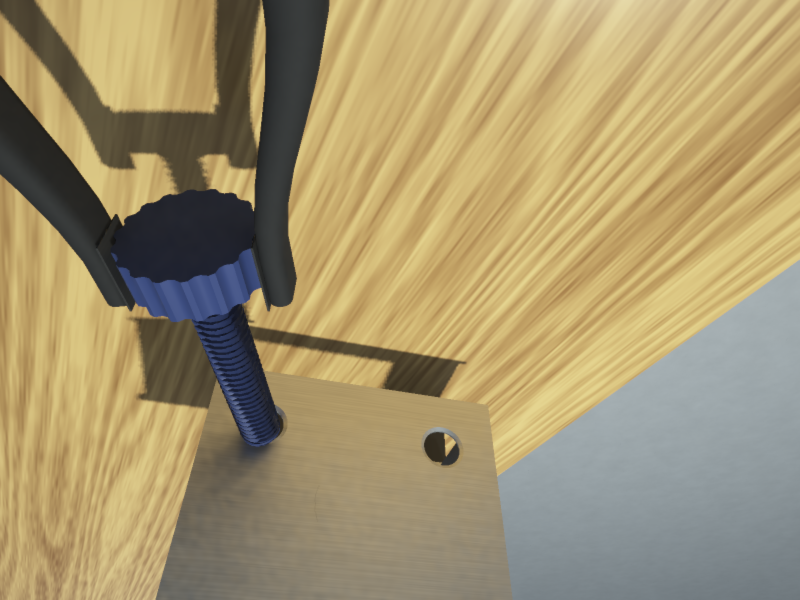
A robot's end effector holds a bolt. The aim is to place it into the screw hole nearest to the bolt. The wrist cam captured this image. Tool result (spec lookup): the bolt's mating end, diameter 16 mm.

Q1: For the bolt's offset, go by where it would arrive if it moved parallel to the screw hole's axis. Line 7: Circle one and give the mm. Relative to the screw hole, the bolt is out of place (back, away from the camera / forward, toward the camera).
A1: Forward, toward the camera, 5 mm
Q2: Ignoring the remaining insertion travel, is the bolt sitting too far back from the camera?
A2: No.
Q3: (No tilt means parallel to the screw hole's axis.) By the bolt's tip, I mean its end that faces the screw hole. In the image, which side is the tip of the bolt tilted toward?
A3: Right
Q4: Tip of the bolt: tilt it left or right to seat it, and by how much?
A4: Left by 15.3°
